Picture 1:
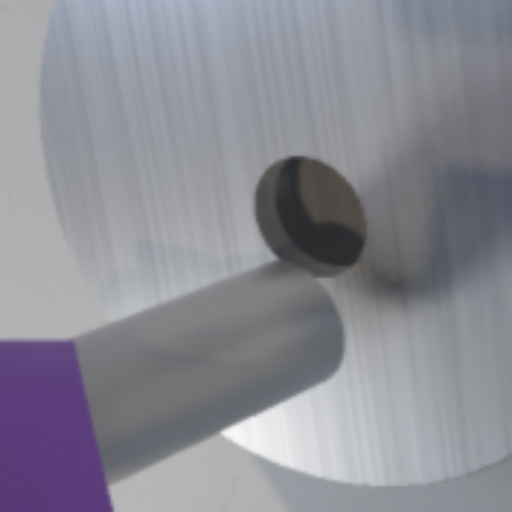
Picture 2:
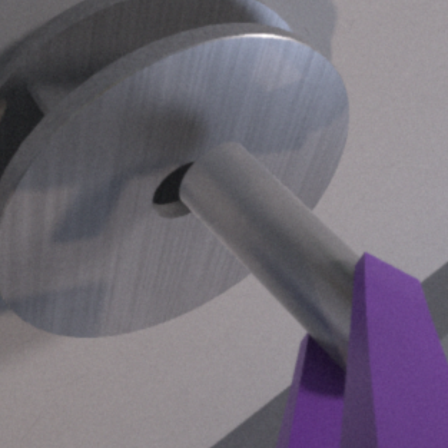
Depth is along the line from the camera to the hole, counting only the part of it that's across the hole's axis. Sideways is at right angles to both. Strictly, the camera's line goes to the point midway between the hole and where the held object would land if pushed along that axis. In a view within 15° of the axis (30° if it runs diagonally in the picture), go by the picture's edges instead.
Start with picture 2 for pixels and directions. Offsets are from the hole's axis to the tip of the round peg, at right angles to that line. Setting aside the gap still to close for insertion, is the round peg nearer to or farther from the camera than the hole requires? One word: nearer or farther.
nearer
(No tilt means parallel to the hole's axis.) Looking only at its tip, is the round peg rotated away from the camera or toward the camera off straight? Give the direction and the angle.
Toward the camera, 6°
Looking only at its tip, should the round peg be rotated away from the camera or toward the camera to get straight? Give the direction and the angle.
Away from the camera, 6°
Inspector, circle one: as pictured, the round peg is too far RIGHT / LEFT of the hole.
Right
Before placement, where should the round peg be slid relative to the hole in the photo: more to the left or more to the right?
It should be slid more to the left.
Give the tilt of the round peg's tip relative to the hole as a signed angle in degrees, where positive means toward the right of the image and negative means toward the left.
-5°
